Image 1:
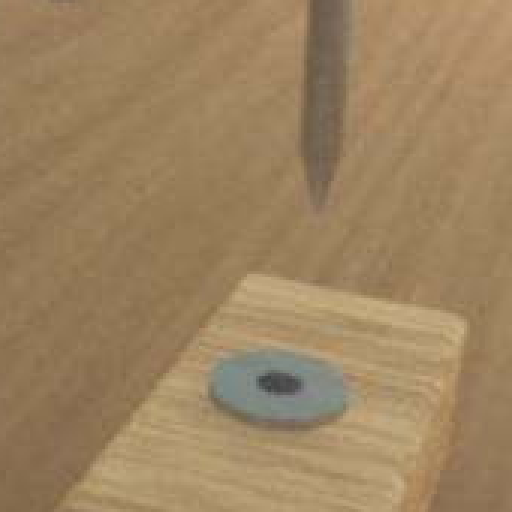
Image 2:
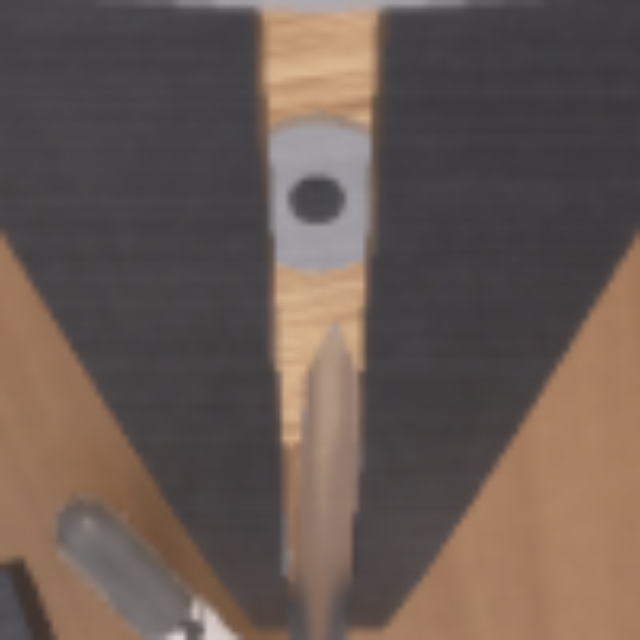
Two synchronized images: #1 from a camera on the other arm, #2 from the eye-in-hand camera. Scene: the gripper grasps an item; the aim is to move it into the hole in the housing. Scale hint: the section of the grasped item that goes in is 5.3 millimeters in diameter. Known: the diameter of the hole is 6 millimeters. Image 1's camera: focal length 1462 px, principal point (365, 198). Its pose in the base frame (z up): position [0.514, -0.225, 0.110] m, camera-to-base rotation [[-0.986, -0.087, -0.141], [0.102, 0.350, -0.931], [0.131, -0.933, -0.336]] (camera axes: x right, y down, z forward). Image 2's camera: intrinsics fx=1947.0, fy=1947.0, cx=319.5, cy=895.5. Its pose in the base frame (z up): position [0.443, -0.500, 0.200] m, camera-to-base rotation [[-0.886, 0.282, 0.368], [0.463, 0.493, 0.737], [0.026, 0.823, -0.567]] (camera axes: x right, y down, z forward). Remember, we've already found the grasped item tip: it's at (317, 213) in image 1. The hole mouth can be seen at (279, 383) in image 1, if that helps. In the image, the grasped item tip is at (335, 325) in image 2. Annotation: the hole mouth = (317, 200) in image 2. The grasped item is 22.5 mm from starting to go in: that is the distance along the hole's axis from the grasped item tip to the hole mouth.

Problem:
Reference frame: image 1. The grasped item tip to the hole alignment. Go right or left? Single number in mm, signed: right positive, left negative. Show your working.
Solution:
Tip at (317, 213), hole at (279, 383)
Gap along the axis ≈ 22.5 mm
Pushed straight in, it lands at (295, 379)
Its miss has a component of 15.4 px right
Scale that way ≈ 8.01 px/mm
Offset = 15.4 / 8.01 = 1.9 mm
Answer: -1.9
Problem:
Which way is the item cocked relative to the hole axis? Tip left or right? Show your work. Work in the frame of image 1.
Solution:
Tip at (317, 213)
20 mm back along its center line: (327, 50)
If it were straight, that would be at (337, 52)
The difference has a component of 10.2 px left
At about 8.63 px/mm, that's 10.2 / 8.63 = 1.2 mm
Its rear end leans asin(1.2 / 20) = 3° that way, so its tip points right
Answer: right
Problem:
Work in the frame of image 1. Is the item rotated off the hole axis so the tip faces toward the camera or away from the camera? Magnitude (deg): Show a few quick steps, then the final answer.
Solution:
If it were straight, the item would be seen about 70° from end-on
It's seen about 71° from end-on
Its rear end leans 71 - 70 = 1° away from the camera, so its tip points toward the camera
Answer: toward, 1 degree
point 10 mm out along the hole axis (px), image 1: (288, 310)
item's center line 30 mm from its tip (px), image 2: (323, 550)
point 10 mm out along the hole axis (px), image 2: (319, 262)
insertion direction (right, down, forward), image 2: [-0.03, -0.82, 0.57]
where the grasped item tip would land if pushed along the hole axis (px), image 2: (328, 181)
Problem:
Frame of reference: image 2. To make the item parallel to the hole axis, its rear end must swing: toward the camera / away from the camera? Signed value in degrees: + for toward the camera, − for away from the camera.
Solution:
-1
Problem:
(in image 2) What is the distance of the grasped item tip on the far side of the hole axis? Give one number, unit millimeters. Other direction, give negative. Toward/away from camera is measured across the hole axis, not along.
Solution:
-2.2
